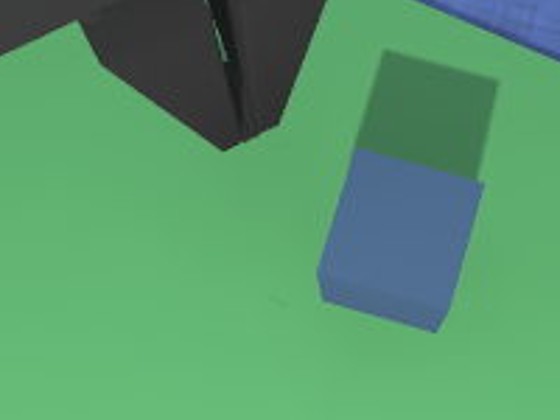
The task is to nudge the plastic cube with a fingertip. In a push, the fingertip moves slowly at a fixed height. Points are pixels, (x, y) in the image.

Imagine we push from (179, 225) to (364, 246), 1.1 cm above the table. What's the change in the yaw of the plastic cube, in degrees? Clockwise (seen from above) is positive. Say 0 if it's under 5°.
0

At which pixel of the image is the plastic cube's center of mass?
(398, 245)

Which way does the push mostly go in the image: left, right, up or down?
right
